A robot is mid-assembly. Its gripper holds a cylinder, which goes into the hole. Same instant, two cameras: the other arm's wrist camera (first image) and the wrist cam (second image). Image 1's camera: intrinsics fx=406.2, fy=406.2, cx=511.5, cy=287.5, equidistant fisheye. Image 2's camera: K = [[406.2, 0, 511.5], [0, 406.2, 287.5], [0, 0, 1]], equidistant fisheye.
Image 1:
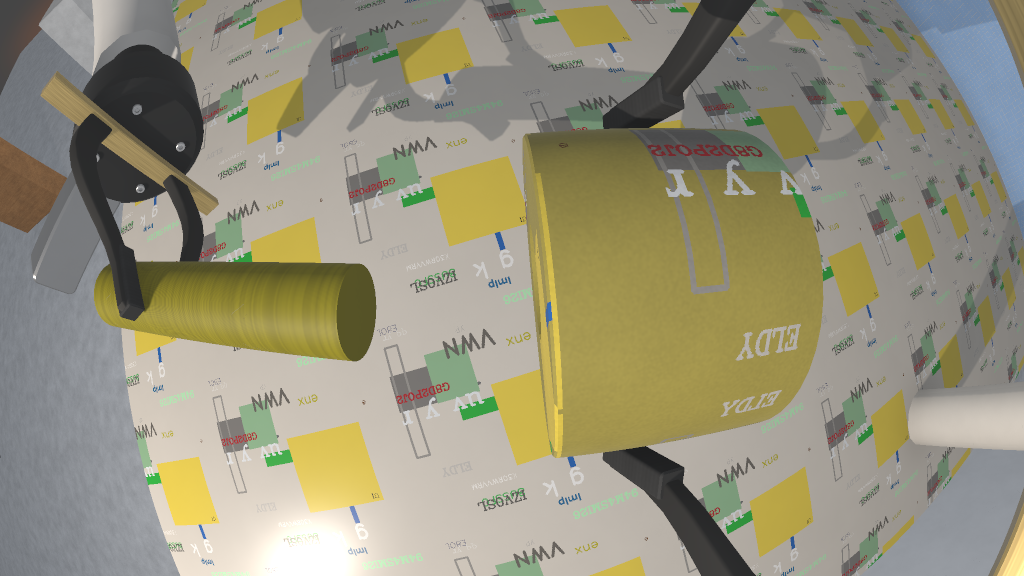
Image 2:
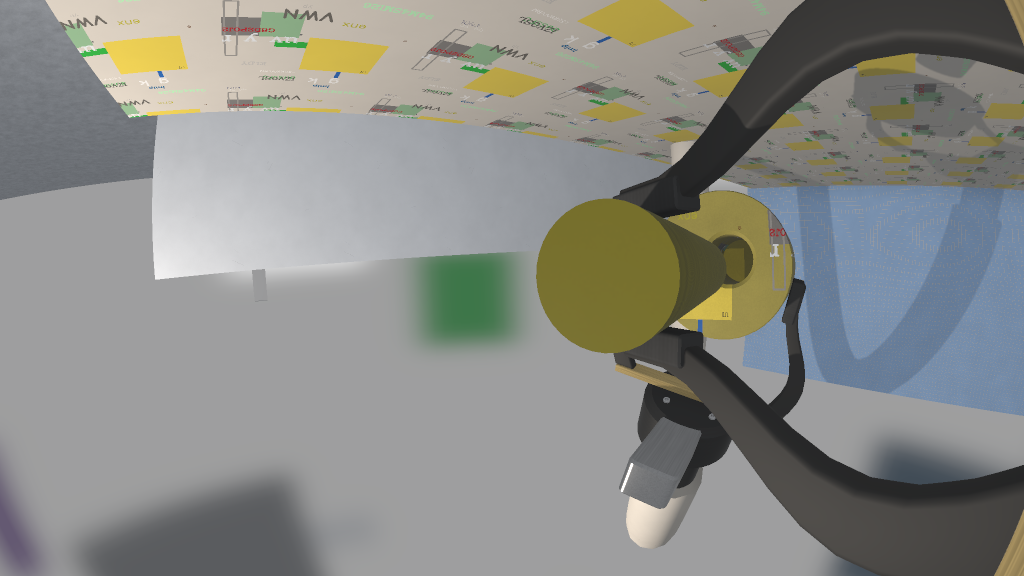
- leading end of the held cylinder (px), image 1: (358, 312)
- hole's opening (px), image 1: (535, 281)
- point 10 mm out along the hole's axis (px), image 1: (496, 284)
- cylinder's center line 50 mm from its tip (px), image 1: (220, 303)
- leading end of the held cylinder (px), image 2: (697, 268)
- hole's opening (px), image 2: (728, 259)
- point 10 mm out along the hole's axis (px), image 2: (725, 258)
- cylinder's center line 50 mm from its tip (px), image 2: (676, 270)
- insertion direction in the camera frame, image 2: [0.66, -0.04, 0.75]
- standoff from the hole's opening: 46.5 mm
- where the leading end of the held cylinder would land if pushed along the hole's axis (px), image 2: (719, 268)
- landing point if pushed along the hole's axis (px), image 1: (537, 296)
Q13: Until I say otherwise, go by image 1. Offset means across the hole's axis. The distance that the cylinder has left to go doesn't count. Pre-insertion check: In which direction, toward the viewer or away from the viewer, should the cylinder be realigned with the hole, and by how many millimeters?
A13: Away from the viewer, 6.0 mm
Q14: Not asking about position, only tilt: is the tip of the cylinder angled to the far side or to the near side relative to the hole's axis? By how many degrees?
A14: near side, 1 degree
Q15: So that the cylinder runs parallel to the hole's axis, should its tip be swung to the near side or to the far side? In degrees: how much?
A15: far side, 1 degree
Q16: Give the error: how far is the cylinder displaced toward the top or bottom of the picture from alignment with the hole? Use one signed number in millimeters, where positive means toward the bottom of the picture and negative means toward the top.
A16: +3.9 mm
